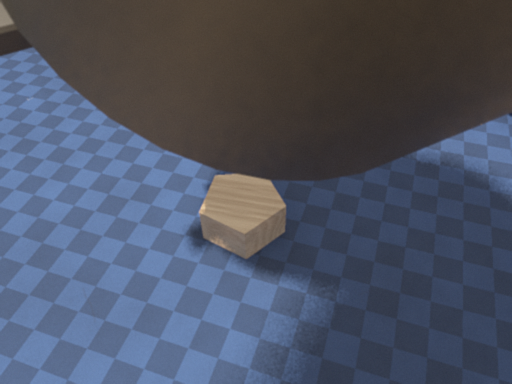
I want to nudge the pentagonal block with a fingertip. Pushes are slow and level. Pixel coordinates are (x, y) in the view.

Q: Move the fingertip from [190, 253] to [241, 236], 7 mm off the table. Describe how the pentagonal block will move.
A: It slides, and turns counterclockwise by about 20° (seen from above).
